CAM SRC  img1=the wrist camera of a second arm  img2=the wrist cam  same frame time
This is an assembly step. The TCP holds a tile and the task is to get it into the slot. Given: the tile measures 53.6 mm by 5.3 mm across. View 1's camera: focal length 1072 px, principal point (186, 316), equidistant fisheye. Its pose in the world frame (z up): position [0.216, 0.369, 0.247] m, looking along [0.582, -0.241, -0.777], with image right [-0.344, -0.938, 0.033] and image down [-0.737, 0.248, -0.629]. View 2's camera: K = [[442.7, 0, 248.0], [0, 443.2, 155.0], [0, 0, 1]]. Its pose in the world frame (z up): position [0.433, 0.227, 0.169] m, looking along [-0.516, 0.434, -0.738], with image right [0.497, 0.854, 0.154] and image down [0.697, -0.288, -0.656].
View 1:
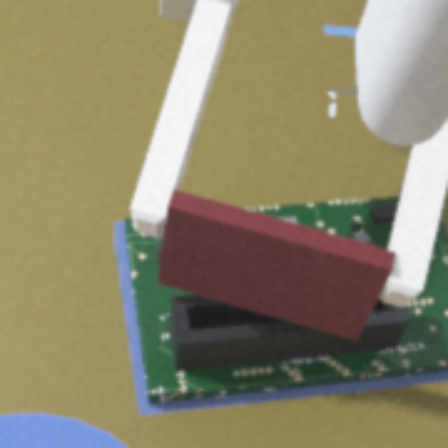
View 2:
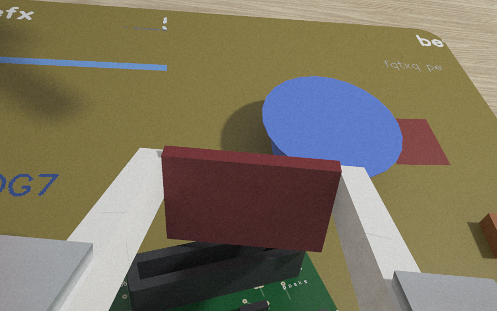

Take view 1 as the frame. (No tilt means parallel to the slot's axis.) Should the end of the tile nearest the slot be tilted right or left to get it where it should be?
right

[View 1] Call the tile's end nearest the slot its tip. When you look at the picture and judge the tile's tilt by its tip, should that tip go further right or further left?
The tip should go further right.

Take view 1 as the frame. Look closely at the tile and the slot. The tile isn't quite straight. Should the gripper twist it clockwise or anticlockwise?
anticlockwise

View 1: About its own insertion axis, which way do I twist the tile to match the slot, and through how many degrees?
Counterclockwise, through 23.3 degrees.

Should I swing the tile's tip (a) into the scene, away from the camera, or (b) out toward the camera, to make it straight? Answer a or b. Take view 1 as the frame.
b

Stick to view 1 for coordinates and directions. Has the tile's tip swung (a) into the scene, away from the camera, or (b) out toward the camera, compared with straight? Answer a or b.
a

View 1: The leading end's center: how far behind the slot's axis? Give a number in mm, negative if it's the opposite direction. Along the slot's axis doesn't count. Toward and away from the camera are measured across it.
-3.5

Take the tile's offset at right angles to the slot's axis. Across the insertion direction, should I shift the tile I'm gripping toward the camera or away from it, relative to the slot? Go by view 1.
I should shift it away from the camera.
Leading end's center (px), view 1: (259, 303)
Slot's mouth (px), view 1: (292, 309)
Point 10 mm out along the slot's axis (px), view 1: (297, 289)
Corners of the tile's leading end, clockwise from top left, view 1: (162, 267), (360, 323), (357, 340), (157, 284)
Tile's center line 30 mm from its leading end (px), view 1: (278, 243)
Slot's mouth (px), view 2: (218, 253)
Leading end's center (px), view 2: (244, 240)
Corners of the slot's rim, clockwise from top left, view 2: (136, 262), (286, 230), (294, 244), (139, 279)
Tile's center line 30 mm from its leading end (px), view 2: (250, 174)
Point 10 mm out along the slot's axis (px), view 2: (220, 234)
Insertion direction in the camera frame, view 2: [-0.10, 0.76, 0.64]
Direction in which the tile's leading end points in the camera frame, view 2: [-0.06, 0.79, 0.61]
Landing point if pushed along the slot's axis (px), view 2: (243, 247)
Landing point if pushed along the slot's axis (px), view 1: (257, 312)

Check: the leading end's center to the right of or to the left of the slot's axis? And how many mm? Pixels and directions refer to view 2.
Right, 8.4 mm

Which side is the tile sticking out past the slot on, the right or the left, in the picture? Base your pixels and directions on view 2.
right
